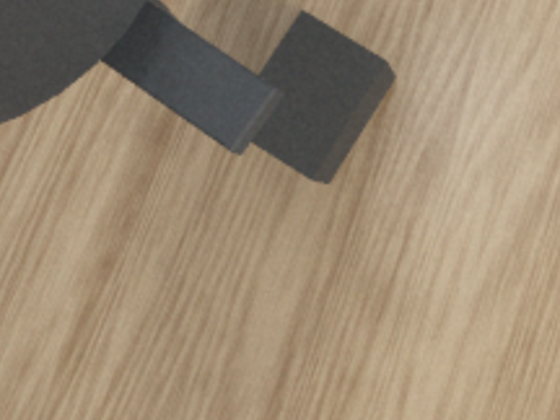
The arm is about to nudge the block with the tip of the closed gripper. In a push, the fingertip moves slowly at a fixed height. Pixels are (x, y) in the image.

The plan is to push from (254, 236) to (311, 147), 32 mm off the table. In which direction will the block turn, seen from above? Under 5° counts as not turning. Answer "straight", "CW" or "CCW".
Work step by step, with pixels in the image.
In the image, it goes mostly up.
The center of mass is at (315, 99). Projected to the push's height, it's at (310, 95).
The push's line passes right of the center of mass.
Pushing up, right of the center of mass, turns it counterclockwise.
Answer: CCW
